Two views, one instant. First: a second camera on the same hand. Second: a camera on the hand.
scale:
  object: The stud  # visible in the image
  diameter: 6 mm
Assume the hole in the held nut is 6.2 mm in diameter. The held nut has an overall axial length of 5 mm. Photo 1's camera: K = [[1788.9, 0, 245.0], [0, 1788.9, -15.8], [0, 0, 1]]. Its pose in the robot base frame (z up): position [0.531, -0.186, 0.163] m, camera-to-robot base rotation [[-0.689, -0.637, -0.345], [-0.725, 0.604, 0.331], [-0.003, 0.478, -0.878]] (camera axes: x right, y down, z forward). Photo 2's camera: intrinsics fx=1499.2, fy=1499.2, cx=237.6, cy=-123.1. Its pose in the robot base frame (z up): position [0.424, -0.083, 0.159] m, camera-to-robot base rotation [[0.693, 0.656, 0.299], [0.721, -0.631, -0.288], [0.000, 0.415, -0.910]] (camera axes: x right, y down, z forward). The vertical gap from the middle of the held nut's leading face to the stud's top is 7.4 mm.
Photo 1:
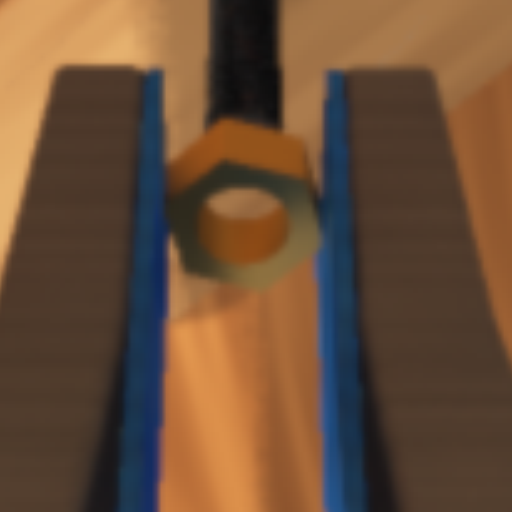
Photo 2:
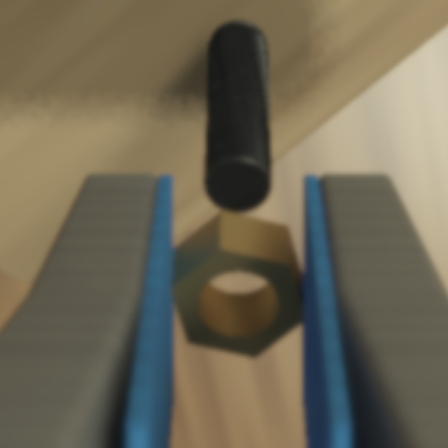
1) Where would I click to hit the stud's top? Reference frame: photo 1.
(244, 145)
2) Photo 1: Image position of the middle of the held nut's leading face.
(243, 182)
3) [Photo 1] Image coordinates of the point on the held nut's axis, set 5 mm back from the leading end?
(243, 226)
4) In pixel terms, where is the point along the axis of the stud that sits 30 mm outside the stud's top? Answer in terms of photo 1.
(242, 435)
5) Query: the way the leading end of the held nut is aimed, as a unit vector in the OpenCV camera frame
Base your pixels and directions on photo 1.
[0.00, -0.48, 0.88]
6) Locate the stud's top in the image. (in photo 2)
(238, 186)
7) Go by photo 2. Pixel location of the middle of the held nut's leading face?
(238, 262)
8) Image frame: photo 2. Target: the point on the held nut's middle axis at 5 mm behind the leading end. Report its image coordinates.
(238, 304)
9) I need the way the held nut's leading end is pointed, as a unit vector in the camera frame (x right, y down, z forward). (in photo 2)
[0.00, -0.41, 0.91]
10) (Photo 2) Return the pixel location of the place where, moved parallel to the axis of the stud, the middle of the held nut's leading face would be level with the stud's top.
(238, 205)
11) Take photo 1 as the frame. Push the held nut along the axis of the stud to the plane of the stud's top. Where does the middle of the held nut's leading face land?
(243, 123)
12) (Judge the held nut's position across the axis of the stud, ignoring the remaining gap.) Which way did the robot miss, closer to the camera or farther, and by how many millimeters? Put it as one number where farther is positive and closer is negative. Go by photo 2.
+1.9 mm
